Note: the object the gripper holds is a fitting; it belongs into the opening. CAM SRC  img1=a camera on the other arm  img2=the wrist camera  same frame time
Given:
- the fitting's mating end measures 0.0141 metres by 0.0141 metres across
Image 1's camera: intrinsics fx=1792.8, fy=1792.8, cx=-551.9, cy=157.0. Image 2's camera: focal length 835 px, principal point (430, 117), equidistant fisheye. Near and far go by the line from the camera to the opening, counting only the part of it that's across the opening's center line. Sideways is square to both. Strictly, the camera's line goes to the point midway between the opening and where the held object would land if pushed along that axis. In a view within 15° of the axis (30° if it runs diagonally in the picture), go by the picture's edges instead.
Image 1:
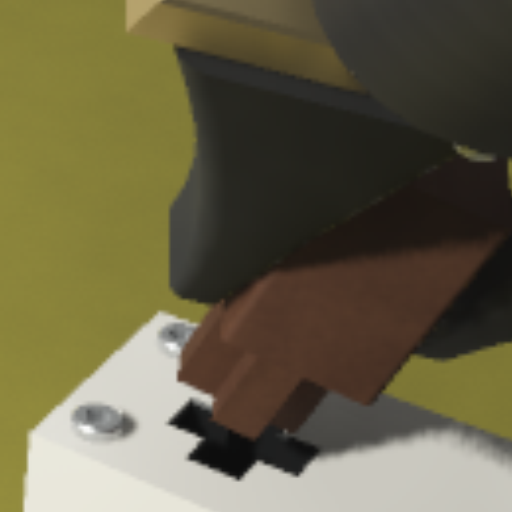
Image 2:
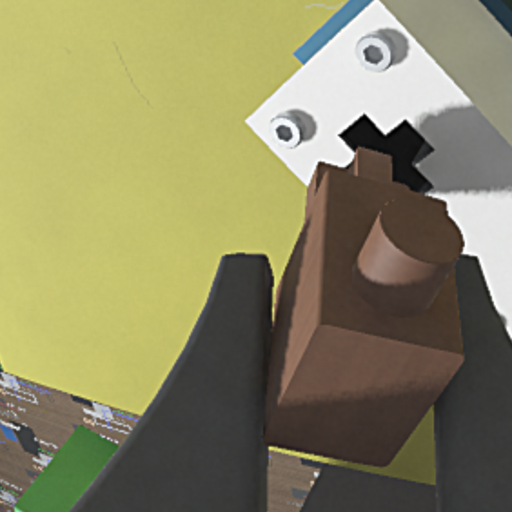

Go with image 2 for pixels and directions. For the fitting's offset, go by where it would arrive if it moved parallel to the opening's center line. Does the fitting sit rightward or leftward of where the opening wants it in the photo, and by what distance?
Leftward, 1.3 mm
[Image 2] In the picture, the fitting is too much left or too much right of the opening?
Too much left
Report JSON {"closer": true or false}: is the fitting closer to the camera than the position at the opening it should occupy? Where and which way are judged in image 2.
{"closer": false}
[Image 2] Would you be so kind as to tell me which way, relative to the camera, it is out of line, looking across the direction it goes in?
Away from the camera
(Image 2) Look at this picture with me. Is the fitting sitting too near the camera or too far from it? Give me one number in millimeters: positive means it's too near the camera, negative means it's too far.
-1.6 mm
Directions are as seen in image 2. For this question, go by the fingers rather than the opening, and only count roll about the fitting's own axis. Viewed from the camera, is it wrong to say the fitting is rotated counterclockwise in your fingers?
Yes
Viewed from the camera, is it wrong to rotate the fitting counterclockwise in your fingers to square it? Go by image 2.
No
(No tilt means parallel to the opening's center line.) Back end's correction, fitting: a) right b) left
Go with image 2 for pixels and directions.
b
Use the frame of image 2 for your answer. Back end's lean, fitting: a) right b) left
a
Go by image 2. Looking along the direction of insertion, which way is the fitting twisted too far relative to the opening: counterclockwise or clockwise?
counterclockwise
